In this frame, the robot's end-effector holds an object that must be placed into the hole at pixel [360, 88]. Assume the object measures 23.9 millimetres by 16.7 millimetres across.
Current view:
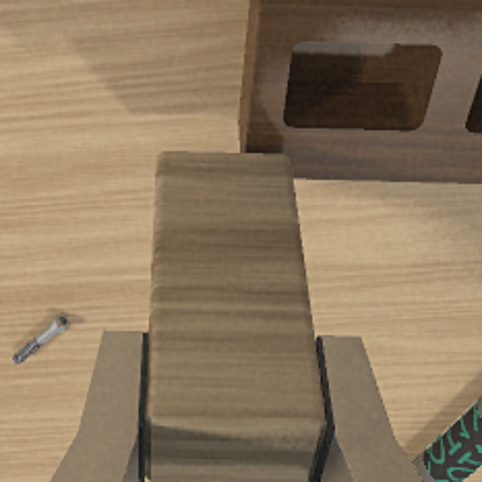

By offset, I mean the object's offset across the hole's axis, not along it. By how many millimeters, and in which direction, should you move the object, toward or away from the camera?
15 mm toward the camera

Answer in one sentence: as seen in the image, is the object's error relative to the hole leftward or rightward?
Its error is leftward.

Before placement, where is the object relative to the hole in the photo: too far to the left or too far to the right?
It's too far to the left.
